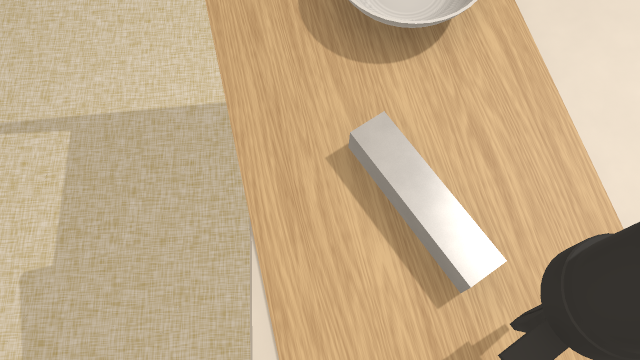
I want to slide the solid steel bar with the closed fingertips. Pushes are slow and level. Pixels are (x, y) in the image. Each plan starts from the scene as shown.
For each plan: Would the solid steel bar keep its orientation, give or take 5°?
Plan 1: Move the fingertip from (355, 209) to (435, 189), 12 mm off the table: No
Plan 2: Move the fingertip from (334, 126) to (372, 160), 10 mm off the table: Yes
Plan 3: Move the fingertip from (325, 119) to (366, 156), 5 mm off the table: Yes
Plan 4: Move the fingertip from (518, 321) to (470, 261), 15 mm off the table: Yes
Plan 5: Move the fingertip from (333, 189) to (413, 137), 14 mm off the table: No
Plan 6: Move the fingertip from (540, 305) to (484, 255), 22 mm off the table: Yes
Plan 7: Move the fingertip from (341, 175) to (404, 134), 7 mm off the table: No
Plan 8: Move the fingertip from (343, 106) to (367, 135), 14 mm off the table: Yes
